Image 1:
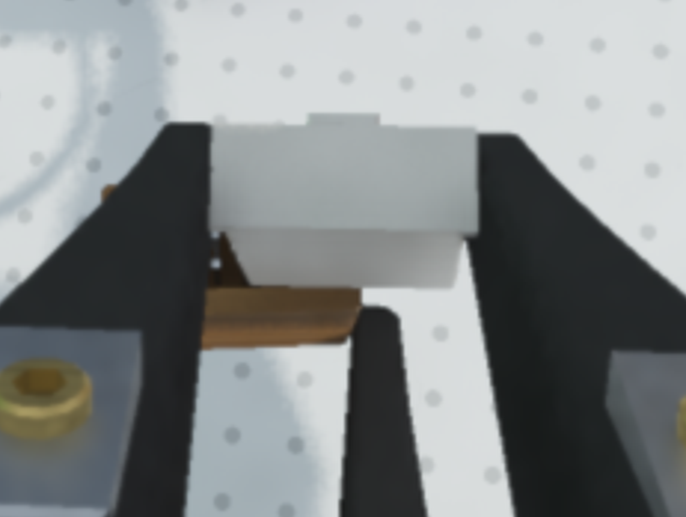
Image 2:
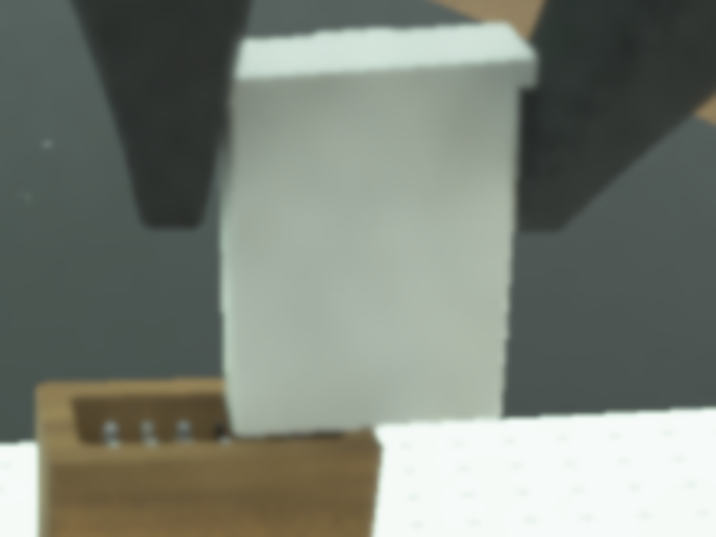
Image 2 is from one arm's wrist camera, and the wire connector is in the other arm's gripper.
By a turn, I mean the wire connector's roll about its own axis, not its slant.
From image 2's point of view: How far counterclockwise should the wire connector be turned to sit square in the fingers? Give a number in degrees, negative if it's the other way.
0
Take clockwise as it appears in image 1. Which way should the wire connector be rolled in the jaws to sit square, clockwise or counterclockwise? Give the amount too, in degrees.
0°
